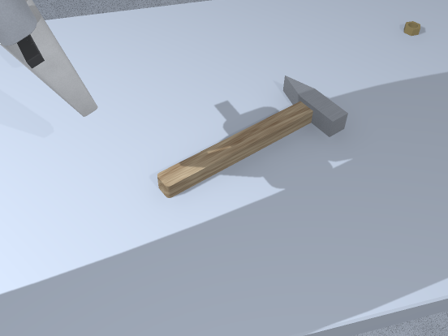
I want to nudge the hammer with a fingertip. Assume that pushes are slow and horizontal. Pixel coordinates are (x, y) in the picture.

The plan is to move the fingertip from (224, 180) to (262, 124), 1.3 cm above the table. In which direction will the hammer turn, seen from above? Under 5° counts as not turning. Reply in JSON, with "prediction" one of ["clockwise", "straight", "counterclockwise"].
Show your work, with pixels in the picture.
In the picture, it goes mostly up.
The center of mass is at (306, 111).
The push's line passes left of the center of mass.
Pushing up, left of the center of mass, turns it clockwise.
Answer: {"prediction": "clockwise"}
